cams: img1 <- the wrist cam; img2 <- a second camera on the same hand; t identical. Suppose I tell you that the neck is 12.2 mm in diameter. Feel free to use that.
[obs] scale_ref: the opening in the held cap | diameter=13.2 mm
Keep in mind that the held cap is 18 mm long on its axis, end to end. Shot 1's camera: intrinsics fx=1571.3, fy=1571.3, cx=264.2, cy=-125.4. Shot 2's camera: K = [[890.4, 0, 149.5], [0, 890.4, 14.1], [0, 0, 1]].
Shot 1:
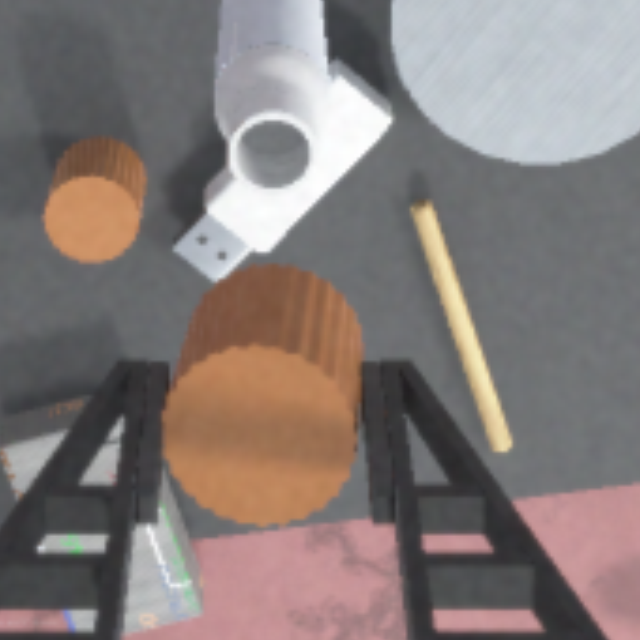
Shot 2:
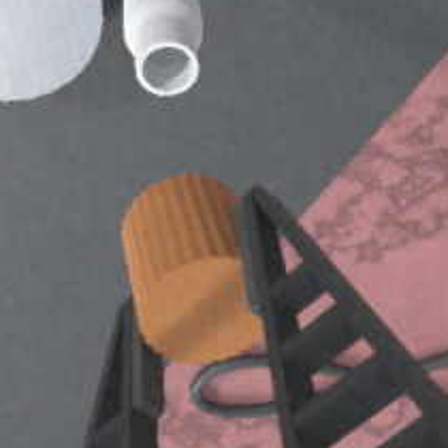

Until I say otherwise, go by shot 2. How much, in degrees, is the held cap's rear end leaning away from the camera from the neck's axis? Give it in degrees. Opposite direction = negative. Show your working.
If it were straight, the held cap would be seen about 41° from end-on
It's seen about 41° from end-on
Its rear end leans 41 - 41 = 0°
Final answer: 0
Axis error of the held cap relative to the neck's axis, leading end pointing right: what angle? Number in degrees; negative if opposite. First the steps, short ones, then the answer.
Leading end at [183, 225]
10 mm back along its center line: [197, 272]
If it were straight, that would be at [188, 273]
The difference has a component of 9.1 px right
At about 7.28 px/mm, that's 9.1 / 7.28 = 1.2 mm
Its rear end leans asin(1.2 / 10) = 7° that way, so its leading end points left
Final answer: -7
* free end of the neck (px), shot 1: [273, 154]
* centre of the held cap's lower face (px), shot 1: [275, 345]
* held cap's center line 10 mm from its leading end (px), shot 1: [266, 395]
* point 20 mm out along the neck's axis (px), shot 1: [273, 228]
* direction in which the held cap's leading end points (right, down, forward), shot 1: [0.10, -0.19, 0.98]
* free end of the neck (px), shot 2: [167, 69]
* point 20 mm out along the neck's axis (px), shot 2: [173, 128]
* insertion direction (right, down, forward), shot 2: [-0.03, -0.46, 0.89]
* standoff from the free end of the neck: 45.0 mm
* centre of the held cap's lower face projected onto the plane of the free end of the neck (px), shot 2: [167, 69]
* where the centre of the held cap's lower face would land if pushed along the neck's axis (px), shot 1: [273, 154]
